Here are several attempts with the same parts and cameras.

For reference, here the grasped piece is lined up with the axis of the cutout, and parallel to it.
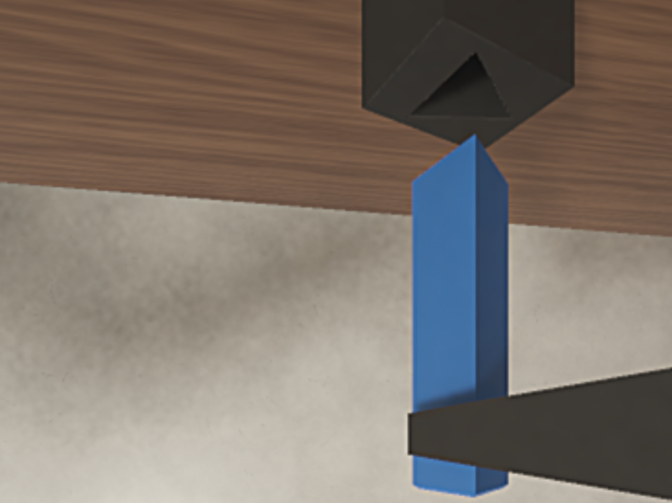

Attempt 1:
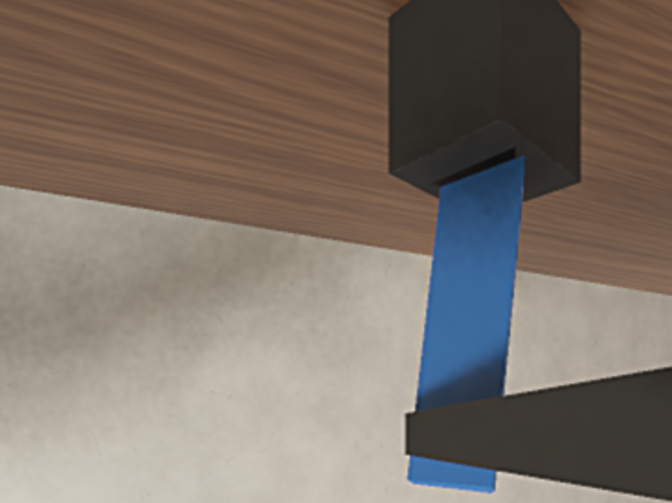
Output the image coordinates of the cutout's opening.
[486, 178]

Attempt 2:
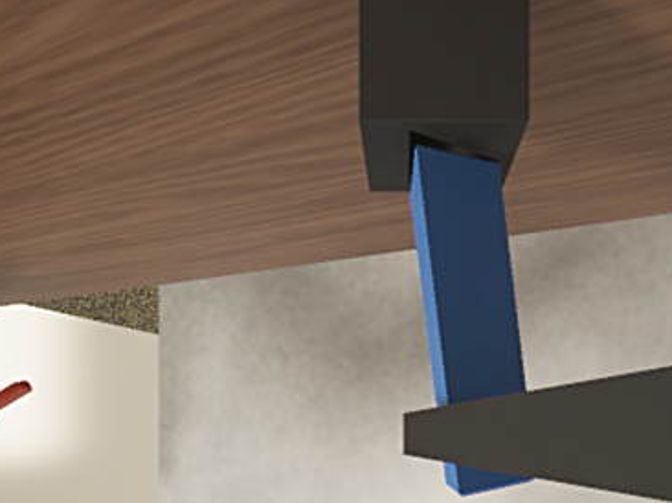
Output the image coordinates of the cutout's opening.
[439, 161]

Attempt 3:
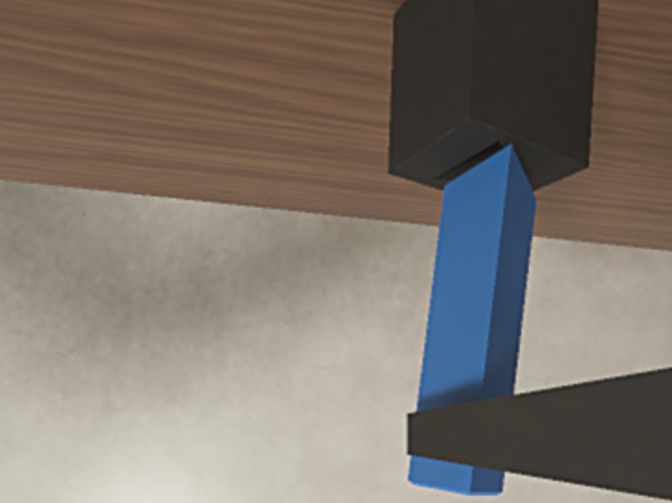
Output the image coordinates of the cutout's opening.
[485, 171]

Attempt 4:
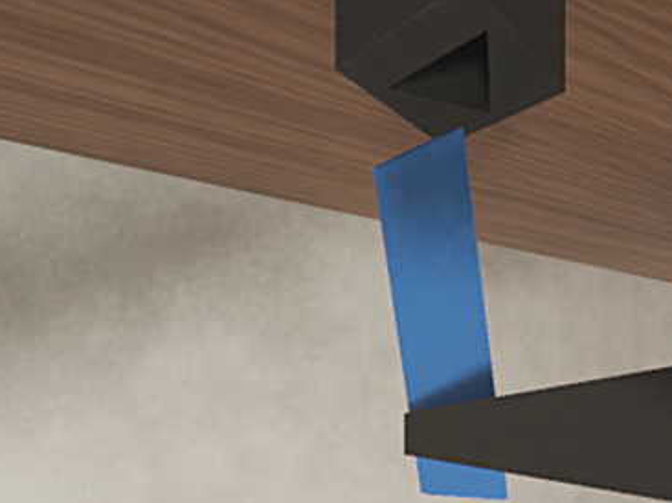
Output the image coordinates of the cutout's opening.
[453, 82]

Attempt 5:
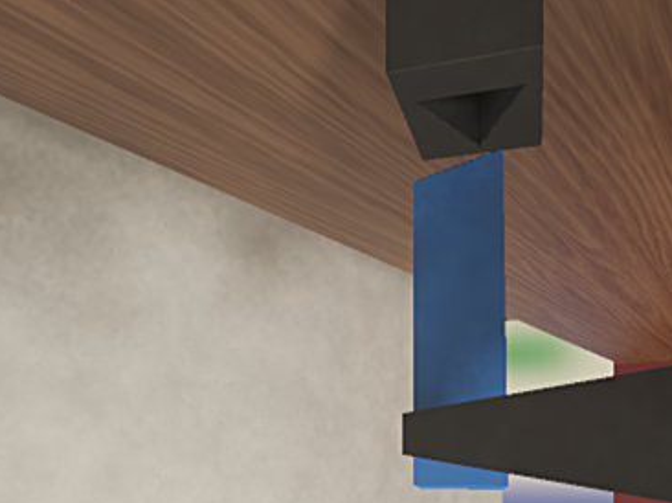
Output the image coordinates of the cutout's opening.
[472, 113]

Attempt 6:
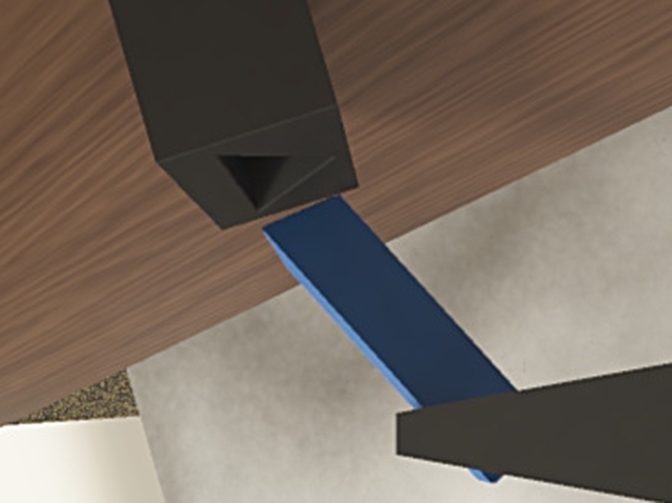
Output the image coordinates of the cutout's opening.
[271, 177]

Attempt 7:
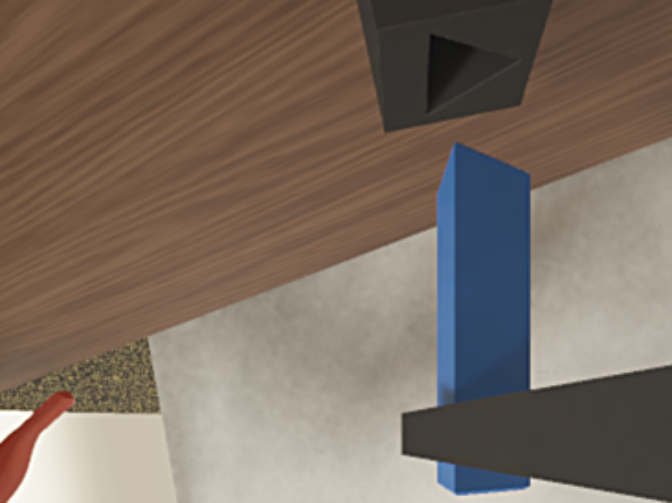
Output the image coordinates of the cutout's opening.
[458, 73]
